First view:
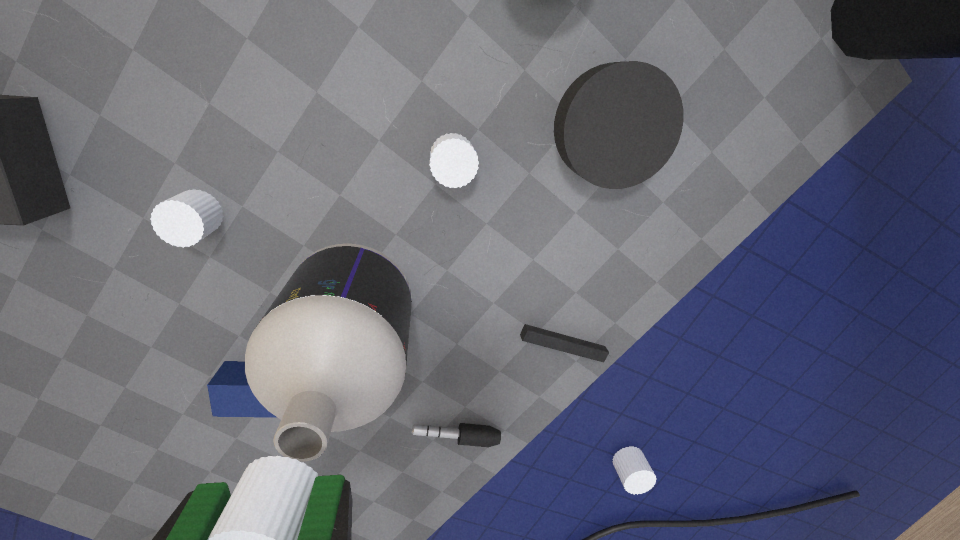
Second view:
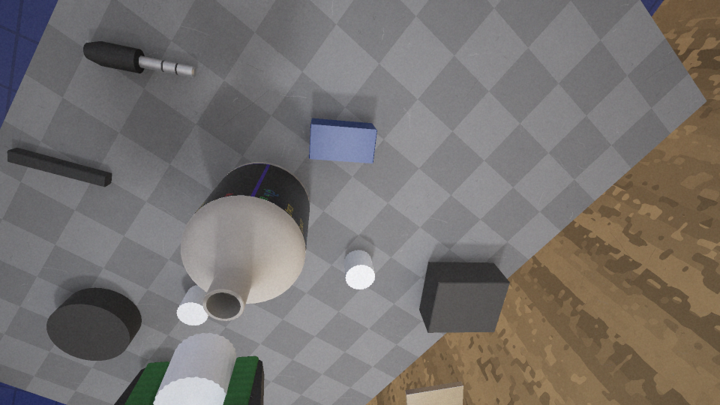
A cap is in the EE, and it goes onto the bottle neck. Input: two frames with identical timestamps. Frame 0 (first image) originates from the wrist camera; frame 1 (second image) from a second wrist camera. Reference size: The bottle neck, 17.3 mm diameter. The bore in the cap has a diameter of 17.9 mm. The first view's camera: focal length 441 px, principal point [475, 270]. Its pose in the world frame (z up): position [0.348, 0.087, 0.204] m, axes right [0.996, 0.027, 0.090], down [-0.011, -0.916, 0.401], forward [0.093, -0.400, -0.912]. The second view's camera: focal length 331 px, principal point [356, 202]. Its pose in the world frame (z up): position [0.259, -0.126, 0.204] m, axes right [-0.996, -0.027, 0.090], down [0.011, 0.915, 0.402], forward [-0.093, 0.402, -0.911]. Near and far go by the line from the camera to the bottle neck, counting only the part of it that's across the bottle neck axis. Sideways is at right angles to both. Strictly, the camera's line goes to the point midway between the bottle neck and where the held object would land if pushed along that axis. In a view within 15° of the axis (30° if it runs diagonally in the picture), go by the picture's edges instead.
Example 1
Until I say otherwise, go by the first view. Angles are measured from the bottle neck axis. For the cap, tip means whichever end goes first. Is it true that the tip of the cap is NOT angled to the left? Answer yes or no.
yes
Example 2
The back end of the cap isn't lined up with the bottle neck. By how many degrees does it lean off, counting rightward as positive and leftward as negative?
-4°
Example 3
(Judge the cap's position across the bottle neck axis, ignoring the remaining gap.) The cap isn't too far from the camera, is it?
No, it isn't.
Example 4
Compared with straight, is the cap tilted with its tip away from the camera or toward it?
It's tilted with its tip toward the camera.
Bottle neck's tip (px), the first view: [300, 443]
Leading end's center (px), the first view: [284, 481]
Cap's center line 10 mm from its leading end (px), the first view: [269, 515]
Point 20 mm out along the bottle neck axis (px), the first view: [281, 494]
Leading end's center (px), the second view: [205, 357]
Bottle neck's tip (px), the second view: [223, 305]
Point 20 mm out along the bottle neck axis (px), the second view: [208, 342]
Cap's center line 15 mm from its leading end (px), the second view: [195, 390]
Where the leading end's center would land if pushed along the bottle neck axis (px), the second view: [221, 317]
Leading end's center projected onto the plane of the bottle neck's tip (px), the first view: [303, 428]
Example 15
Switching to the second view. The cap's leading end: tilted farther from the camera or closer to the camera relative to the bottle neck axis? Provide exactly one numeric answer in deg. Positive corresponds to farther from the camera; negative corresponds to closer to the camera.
8
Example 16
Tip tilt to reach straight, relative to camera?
8° toward the camera.
